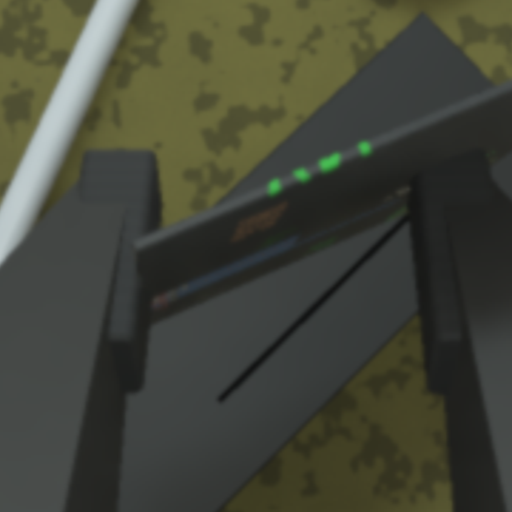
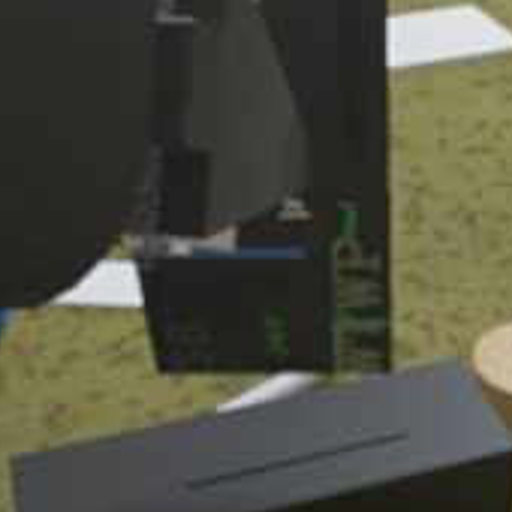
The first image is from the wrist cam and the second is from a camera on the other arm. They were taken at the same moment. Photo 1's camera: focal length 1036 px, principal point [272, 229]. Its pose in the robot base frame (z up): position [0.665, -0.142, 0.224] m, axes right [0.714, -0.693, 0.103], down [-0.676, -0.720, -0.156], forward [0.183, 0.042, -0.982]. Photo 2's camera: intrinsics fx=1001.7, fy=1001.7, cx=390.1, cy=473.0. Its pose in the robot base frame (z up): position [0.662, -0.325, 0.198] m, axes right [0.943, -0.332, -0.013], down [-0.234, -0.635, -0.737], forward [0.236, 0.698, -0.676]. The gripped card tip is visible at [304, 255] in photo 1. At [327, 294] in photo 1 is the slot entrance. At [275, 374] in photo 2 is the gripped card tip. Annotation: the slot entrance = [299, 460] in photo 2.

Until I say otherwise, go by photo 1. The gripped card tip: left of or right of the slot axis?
Left

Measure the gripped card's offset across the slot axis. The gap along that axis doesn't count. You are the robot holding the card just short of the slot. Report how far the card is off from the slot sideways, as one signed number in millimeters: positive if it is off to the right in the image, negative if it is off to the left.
-7.0 mm

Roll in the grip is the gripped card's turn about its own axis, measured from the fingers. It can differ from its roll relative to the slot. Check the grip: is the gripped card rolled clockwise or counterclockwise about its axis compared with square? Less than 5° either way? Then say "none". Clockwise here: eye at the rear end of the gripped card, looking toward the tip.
Counterclockwise

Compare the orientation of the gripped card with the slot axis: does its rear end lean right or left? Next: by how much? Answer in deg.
0°

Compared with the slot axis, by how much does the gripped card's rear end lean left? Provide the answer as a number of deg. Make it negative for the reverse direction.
0

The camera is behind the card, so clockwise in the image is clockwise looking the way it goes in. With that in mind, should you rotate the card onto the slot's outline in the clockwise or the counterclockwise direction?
Rotate it in the counterclockwise direction.

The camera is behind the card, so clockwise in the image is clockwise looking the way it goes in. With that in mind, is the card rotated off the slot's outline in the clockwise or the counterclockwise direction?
It's rotated off in the clockwise direction.

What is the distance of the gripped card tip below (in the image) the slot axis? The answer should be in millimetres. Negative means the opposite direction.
-4.3

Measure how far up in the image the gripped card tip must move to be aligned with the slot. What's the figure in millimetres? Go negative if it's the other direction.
-4.3
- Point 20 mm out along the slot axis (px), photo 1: [347, 282]
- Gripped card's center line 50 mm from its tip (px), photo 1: [363, 197]
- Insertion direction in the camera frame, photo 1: [-0.10, 0.16, 0.98]
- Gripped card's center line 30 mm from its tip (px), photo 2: [261, 258]
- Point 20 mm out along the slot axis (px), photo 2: [293, 393]
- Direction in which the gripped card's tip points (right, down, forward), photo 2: [0.01, 0.74, 0.68]
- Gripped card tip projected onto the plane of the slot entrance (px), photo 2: [282, 441]
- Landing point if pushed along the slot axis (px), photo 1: [289, 270]
